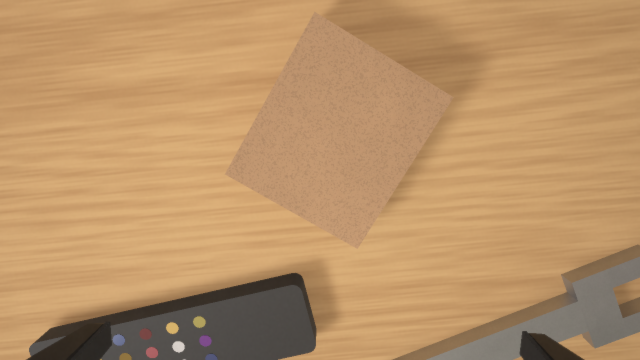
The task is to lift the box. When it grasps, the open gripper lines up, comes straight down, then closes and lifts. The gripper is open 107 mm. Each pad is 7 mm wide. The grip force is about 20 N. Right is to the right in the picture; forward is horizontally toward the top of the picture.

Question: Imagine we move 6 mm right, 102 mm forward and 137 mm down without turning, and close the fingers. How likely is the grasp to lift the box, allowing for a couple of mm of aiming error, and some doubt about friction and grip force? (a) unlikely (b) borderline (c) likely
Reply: a

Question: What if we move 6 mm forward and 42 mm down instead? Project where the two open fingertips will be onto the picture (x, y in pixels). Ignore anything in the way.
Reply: (164, 254) and (470, 261)
